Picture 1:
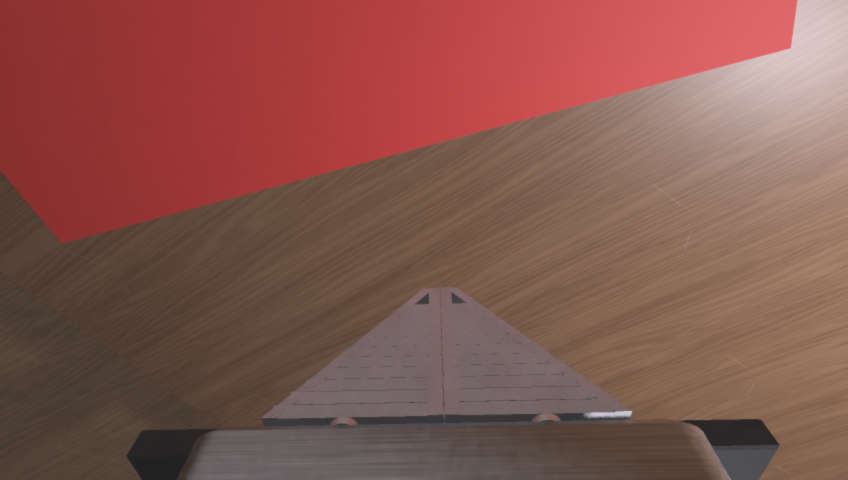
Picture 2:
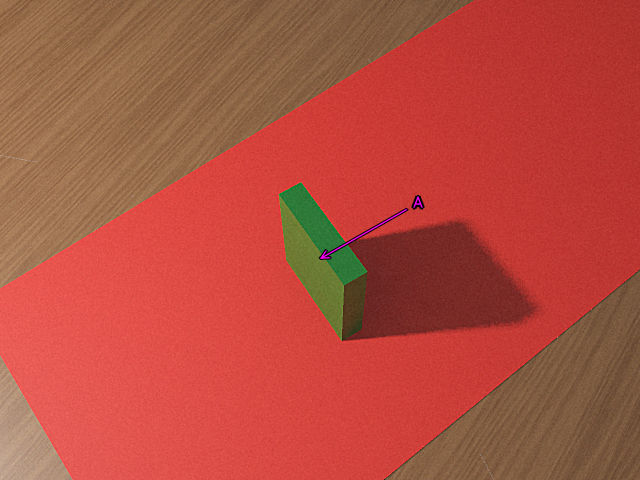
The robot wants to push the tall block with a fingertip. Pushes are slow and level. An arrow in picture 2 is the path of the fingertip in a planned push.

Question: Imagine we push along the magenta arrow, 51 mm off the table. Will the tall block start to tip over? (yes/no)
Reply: yes
